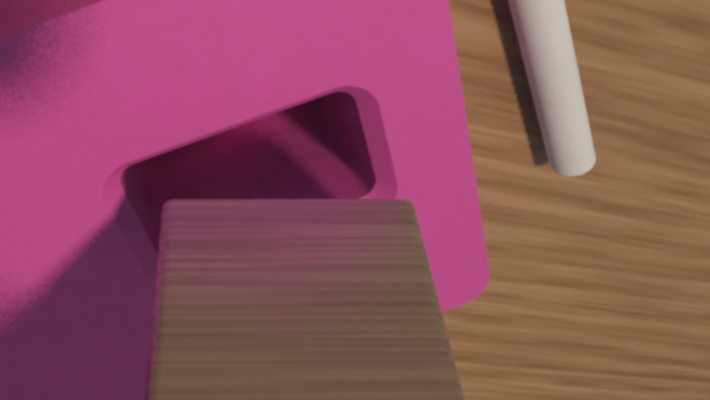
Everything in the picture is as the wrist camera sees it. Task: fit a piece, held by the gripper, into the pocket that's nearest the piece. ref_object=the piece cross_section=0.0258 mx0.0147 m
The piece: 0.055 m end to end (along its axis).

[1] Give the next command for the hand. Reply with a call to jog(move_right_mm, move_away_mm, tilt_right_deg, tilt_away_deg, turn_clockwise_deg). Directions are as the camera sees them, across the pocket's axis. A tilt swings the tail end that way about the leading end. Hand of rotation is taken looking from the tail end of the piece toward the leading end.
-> jog(-1.4, -1.5, 11, -1, -17)
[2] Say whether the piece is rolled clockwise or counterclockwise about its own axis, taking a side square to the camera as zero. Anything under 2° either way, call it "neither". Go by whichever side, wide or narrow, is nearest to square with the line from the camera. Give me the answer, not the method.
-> Clockwise
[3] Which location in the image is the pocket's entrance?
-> x=256, y=192
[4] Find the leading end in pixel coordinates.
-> x=285, y=241
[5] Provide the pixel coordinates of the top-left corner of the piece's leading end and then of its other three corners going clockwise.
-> x=171, y=199, x=404, y=199, x=388, y=279, x=176, y=279
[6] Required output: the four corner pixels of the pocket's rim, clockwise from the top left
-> x=114, y=182, x=357, y=95, x=384, y=202, x=166, y=279
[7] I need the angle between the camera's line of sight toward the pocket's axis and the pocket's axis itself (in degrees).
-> 43
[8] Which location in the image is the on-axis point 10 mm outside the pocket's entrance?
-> x=276, y=255
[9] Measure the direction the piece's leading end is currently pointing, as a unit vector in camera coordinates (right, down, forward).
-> [0.00, -0.61, 0.79]
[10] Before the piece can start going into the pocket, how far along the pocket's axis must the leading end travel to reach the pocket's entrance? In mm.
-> 7 mm
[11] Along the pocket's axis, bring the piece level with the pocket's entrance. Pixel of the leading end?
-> x=270, y=198
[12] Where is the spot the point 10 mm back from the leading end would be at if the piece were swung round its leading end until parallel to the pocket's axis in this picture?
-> x=309, y=313
